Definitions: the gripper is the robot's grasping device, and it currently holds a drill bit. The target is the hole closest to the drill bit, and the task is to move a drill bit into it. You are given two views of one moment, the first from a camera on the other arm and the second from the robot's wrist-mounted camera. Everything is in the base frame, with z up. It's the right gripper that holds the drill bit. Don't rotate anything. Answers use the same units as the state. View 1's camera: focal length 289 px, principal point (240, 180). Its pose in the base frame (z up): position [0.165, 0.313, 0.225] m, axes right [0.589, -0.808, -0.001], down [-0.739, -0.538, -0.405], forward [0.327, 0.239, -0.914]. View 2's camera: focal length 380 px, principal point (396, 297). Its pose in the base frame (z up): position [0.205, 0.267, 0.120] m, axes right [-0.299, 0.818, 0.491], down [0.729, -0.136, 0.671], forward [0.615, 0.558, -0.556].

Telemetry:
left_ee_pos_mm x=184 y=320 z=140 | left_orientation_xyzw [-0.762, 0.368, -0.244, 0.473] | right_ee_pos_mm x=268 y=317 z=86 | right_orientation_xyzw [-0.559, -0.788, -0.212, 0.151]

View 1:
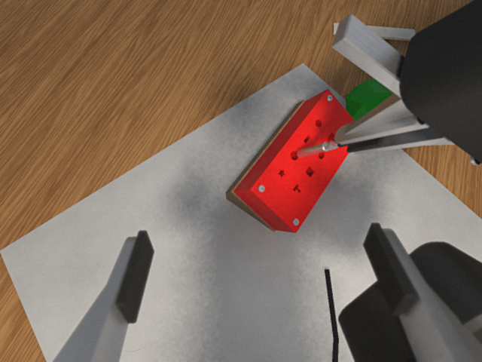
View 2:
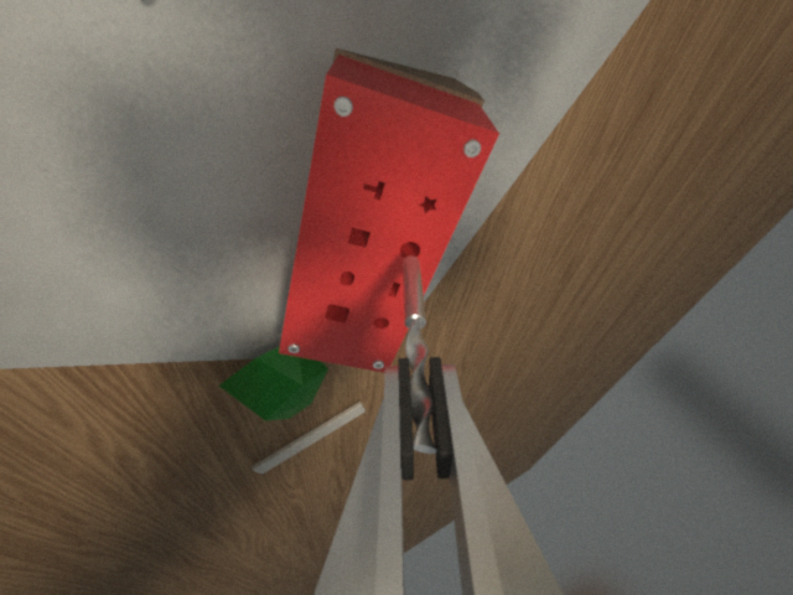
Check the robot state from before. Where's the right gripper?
x=268 y=317 z=86
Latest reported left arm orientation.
[-0.762, 0.368, -0.244, 0.473]
